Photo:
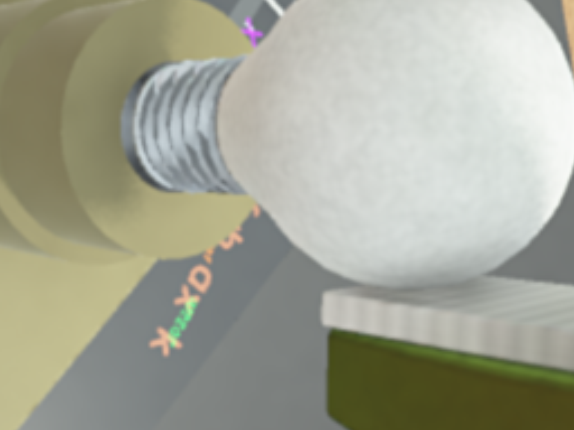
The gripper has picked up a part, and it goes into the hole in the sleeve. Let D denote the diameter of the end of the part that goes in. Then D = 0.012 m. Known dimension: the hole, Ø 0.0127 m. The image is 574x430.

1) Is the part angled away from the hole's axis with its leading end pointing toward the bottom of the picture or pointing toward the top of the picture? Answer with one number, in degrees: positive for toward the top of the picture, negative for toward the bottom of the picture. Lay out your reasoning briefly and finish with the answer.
Leading end at [181, 126]
30 mm back along its center line: [449, 122]
If it were straight, that would be at [439, 127]
The difference has a component of 5.6 px toward the top of the picture
At about 14.32 px/mm, that's 5.6 / 14.32 = 0.4 mm
Its rear end leans asin(0.4 / 30) = 1° that way, so its leading end points toward the bottom of the picture
Final answer: -1

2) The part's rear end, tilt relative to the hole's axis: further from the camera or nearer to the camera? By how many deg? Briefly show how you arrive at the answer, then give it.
Leading end at [181, 126]
30 mm back along its center line: [449, 122]
If it were straight, that would be at [439, 127]
The difference has a component of 9.9 px further from the camera
At about 9.09 px/mm, that's 9.9 / 9.09 = 1.1 mm
Its rear end leans asin(1.1 / 30) = 2° that way, so its leading end points nearer to the camera
Final answer: Further, 2°

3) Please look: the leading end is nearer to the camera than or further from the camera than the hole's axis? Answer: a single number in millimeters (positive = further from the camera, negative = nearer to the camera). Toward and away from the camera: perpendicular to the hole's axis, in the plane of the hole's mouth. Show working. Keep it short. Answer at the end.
Leading end at [181, 126], hole at [176, 127]
Gap along the axis ≈ 5.0 mm
Pushed straight in, it lands at [150, 126]
Its miss has a component of 25.5 px nearer to the camera
Scale that way ≈ 8.6 px/mm
Offset = 25.5 / 8.6 = 3.0 mm
Final answer: -3.0

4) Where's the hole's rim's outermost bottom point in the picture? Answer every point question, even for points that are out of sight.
[175, 193]

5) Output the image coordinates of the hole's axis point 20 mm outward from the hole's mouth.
[321, 127]

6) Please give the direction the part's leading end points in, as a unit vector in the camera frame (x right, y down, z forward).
[-0.69, 0.01, 0.73]

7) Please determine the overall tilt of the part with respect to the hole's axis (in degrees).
2°
